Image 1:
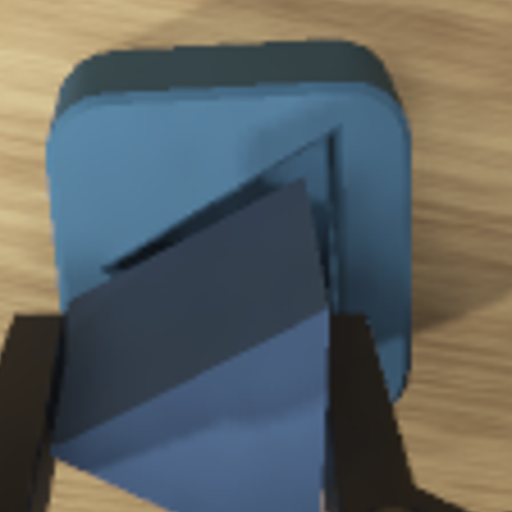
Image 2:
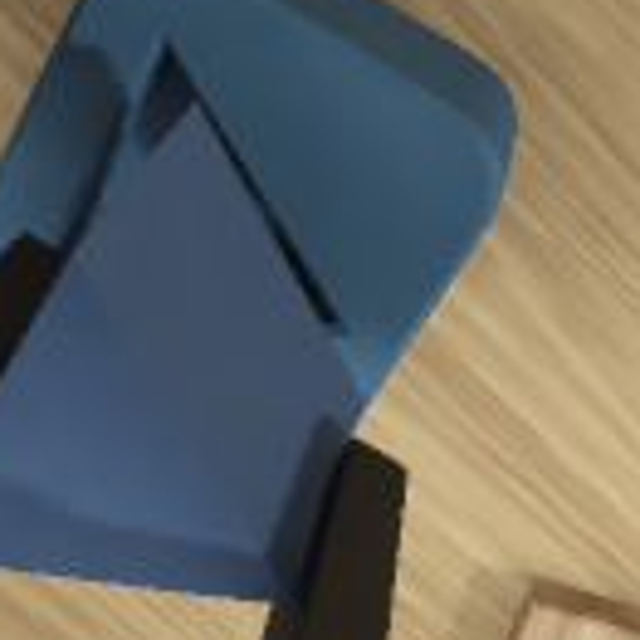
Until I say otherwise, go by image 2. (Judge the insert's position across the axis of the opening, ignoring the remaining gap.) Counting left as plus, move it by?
5.5 mm
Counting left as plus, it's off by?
-5.5 mm
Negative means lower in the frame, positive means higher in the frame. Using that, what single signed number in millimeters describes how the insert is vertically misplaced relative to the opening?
-2.7 mm
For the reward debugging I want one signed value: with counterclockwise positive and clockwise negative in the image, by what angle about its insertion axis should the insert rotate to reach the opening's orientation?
3°
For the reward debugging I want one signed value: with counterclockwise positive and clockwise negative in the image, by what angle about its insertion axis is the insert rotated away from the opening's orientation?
-3°
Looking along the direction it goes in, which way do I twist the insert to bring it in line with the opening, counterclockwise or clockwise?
Twist it 3° counterclockwise.
